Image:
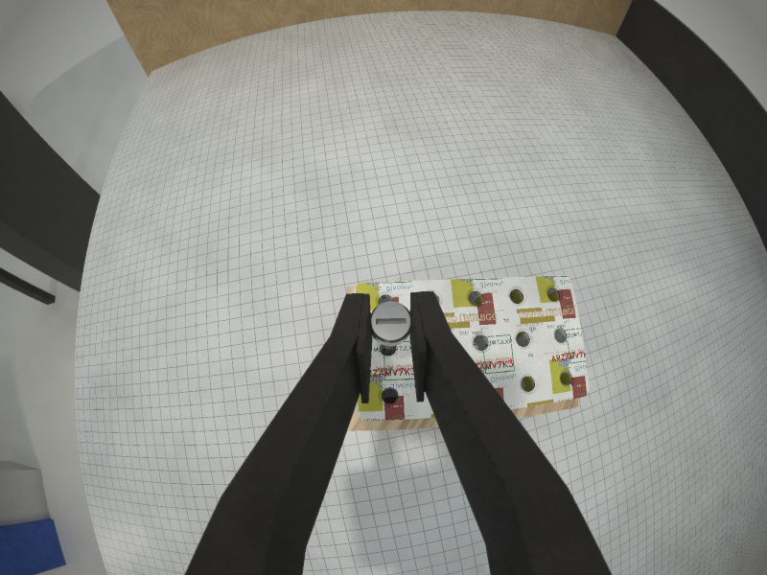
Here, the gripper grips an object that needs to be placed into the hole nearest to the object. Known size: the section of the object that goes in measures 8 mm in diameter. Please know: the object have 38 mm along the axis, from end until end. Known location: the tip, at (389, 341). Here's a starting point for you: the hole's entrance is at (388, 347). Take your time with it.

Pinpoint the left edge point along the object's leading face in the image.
(381, 341)
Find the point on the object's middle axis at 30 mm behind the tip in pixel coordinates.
(390, 326)
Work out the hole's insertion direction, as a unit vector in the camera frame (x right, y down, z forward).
[0.01, 0.34, 0.94]
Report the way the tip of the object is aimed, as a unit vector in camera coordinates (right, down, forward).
[0.01, 0.34, 0.94]
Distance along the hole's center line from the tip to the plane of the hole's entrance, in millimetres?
Can't tell exactly when looking along the axis: probably 7 to 24 mm. A side view would settle it.
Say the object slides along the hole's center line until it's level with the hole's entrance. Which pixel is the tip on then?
(389, 345)
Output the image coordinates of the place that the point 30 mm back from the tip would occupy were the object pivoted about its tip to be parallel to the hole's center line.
(390, 326)
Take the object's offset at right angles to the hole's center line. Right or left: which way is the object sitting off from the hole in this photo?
right
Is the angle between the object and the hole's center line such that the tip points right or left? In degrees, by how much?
0°
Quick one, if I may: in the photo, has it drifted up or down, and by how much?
Up, 1.0 mm
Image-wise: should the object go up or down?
Down
